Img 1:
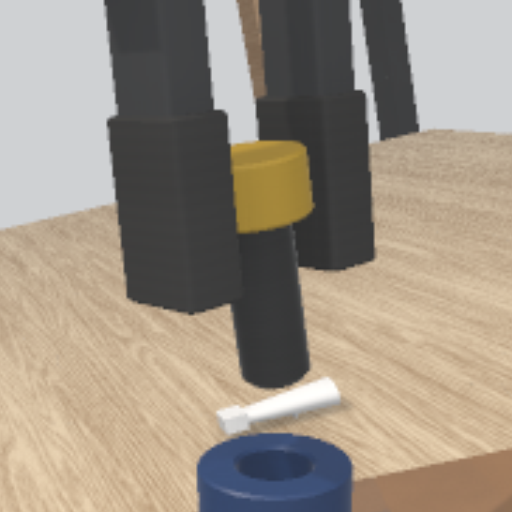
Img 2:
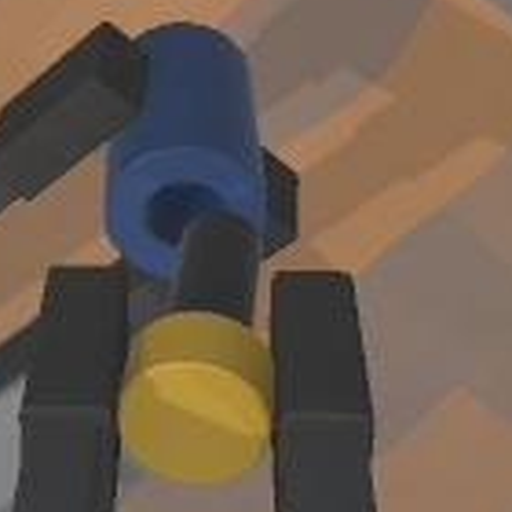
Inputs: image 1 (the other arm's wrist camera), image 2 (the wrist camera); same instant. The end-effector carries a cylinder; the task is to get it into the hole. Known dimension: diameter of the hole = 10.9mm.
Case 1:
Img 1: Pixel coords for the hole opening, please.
[274, 462]

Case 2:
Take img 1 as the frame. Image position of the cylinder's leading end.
[276, 377]

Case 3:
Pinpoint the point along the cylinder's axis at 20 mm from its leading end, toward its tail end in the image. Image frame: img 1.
[258, 246]

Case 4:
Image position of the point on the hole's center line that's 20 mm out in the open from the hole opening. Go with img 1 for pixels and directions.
[274, 328]

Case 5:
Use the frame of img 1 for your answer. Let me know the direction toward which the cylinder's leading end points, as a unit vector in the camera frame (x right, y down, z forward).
[0.13, 0.94, 0.32]

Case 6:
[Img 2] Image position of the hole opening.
[185, 216]

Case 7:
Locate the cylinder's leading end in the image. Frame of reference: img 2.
[223, 239]

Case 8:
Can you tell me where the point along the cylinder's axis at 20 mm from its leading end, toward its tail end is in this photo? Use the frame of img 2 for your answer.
[206, 343]

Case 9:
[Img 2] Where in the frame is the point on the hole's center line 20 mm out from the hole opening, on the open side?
[188, 316]

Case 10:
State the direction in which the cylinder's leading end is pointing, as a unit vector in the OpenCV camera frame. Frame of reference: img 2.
[0.11, -0.43, 0.89]

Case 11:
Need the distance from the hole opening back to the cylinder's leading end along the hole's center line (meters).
0.0106

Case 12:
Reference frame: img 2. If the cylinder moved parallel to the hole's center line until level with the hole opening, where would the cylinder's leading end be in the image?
[219, 189]

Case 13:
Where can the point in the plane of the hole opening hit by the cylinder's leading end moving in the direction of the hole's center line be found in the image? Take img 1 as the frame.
[276, 444]

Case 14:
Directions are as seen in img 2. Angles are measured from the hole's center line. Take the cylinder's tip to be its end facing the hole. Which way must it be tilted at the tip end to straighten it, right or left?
left

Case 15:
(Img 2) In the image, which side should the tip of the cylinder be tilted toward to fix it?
Left

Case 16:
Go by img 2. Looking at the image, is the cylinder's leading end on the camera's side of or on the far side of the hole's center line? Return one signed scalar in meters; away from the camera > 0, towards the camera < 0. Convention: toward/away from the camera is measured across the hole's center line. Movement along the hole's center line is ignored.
-0.0041

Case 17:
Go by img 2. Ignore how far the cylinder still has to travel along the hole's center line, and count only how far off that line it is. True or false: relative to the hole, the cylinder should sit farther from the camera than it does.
True

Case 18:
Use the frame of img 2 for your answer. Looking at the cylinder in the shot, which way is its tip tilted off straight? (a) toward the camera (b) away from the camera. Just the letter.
b

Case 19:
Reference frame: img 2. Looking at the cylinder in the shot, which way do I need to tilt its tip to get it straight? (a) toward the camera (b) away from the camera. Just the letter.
a

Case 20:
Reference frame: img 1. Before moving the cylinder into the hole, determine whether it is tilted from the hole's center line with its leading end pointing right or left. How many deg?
7 degrees right

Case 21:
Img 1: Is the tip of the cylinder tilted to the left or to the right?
The tip is tilted to the right.
